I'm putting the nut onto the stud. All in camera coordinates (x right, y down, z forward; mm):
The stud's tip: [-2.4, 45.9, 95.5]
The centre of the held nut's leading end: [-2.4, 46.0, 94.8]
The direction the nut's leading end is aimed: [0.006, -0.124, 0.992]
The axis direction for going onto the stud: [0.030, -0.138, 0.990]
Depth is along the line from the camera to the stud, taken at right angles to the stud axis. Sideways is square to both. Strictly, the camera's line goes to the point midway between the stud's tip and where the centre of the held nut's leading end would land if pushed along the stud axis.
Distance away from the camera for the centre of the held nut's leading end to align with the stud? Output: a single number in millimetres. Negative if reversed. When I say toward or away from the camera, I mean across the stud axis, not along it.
0.0
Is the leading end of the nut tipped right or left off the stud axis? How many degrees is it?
Left, 1°
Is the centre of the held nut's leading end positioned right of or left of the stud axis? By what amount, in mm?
0.0 mm
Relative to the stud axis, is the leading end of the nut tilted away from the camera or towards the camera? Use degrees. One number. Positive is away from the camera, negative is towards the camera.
+1
